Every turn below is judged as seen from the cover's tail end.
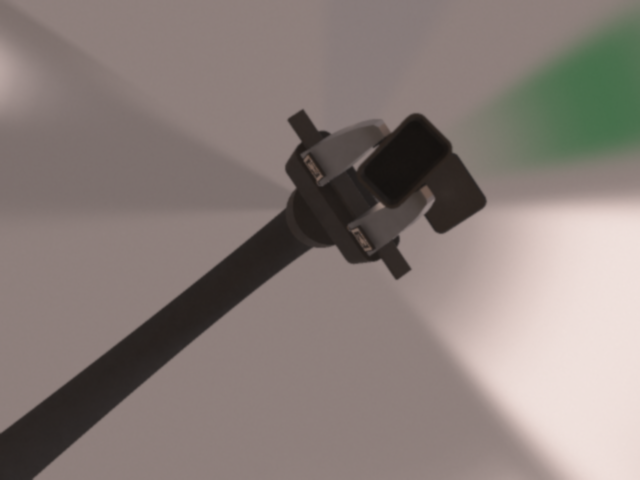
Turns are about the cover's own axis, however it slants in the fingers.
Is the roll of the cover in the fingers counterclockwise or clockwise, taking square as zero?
Clockwise

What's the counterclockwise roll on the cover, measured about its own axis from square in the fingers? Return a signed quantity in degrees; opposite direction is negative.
-11
